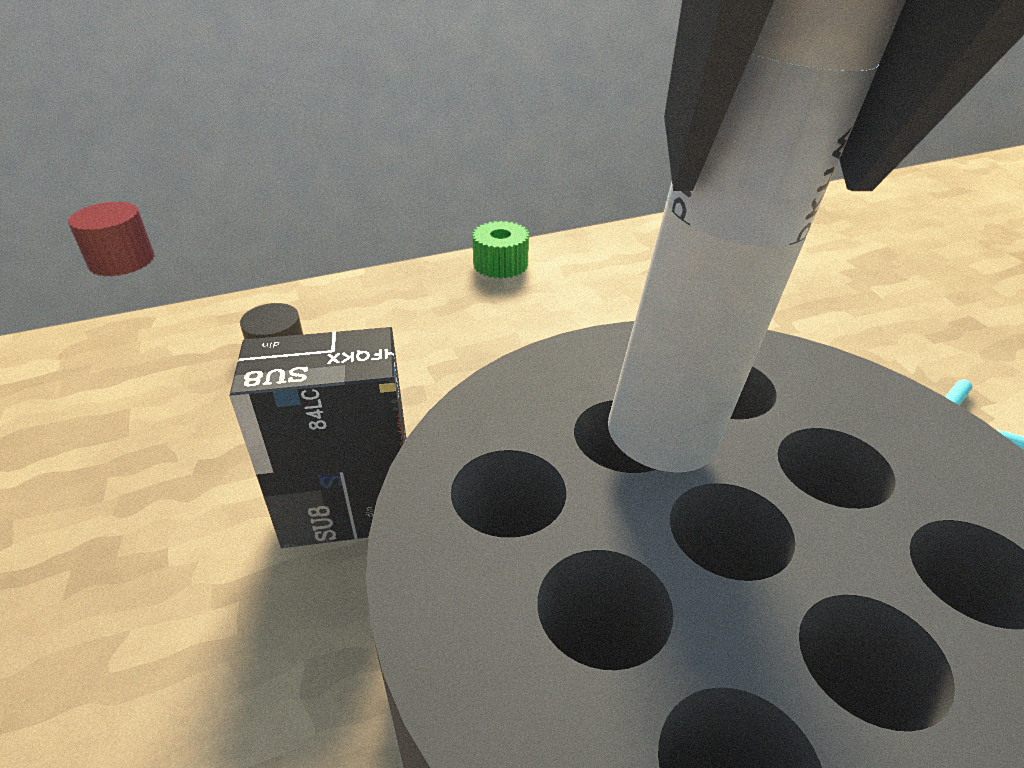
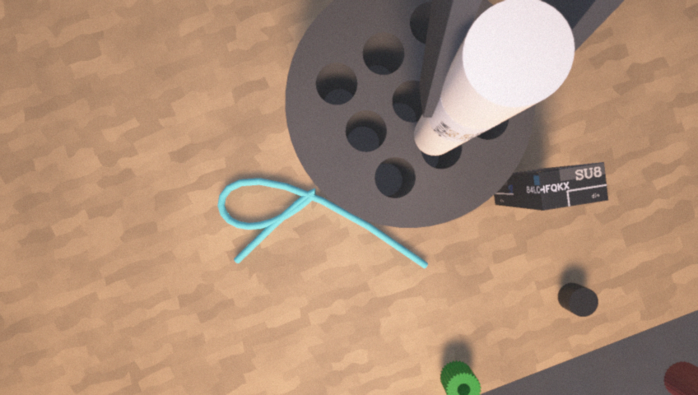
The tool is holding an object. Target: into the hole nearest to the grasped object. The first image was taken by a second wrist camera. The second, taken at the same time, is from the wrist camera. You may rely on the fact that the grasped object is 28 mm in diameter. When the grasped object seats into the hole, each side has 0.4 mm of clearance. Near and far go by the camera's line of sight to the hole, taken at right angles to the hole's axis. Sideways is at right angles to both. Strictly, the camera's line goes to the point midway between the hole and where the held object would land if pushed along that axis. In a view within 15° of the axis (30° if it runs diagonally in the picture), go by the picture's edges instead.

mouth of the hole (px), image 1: [626, 434]
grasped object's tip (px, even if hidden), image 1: [661, 434]
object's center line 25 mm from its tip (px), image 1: [687, 357]
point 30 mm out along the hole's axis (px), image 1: [640, 345]
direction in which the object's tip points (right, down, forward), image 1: [-0.11, 0.77, 0.63]
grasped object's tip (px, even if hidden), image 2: [435, 134]
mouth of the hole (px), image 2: [441, 148]
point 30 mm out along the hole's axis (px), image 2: [456, 141]
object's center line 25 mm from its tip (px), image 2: [442, 127]
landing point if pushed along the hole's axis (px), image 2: [431, 136]
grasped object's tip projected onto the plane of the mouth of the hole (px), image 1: [657, 456]
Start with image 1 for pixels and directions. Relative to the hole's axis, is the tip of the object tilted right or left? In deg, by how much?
left, 6°
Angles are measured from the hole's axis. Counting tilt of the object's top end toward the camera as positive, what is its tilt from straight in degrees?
-2°
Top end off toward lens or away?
away
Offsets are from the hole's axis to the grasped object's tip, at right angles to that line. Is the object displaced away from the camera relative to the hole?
No
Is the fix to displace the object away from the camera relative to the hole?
Yes
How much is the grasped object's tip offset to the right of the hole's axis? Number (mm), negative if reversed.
9
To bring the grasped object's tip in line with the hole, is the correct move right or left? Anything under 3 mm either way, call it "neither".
left
